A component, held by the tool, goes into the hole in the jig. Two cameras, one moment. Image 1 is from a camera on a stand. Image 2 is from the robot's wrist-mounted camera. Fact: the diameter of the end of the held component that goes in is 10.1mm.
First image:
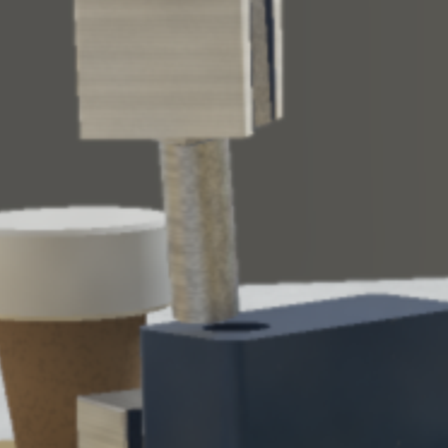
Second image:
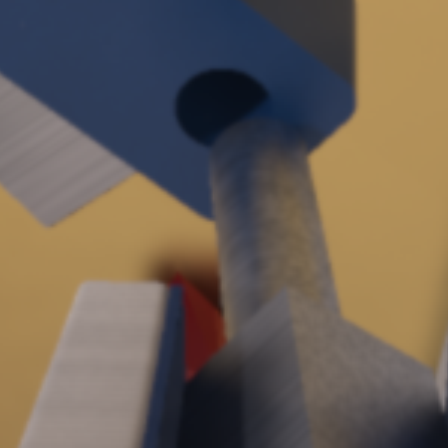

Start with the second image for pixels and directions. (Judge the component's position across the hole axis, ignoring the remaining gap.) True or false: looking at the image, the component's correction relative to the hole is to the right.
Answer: False
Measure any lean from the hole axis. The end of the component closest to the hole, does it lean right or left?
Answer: It leans left.
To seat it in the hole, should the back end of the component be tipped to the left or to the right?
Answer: left
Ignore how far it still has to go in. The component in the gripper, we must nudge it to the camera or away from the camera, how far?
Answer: To the camera, 3.5 mm.
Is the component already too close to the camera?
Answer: No
